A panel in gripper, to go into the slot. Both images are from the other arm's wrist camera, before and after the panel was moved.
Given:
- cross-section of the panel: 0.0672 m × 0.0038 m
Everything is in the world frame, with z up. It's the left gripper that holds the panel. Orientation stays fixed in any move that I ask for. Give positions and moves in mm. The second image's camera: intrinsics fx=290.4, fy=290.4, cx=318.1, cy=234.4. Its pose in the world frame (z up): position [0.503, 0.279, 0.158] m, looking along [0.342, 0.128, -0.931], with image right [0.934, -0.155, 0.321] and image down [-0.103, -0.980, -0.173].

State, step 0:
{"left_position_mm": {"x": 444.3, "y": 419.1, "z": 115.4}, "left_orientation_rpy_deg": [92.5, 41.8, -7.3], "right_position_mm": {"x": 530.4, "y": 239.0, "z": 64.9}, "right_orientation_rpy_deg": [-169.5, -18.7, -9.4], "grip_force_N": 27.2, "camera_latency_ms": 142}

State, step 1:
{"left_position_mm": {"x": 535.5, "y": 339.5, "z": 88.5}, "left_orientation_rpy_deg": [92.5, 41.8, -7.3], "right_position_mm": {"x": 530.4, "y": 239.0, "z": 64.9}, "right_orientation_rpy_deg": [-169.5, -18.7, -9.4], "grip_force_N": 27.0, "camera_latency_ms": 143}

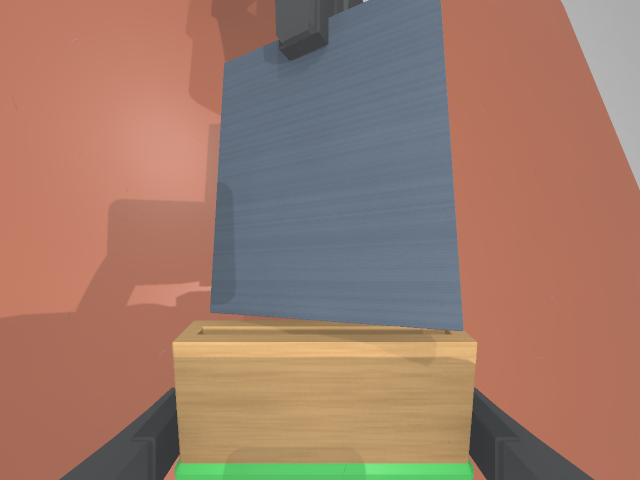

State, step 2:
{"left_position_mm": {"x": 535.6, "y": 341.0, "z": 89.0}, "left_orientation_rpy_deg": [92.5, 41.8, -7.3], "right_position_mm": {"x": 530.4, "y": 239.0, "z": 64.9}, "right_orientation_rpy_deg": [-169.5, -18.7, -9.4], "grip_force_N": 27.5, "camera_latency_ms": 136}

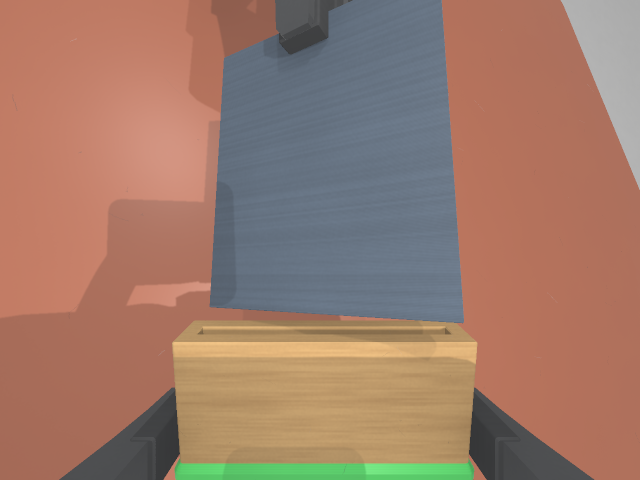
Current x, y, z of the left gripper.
{"x": 535.6, "y": 341.0, "z": 89.0}
